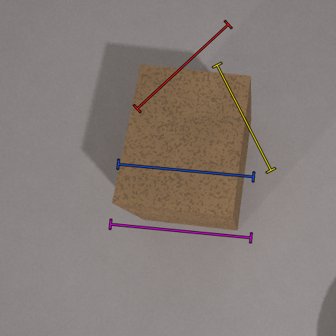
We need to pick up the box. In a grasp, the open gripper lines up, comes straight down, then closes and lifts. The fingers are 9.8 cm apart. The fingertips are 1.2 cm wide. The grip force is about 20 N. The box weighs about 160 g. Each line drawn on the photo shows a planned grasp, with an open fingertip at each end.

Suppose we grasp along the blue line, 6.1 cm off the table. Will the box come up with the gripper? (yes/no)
yes
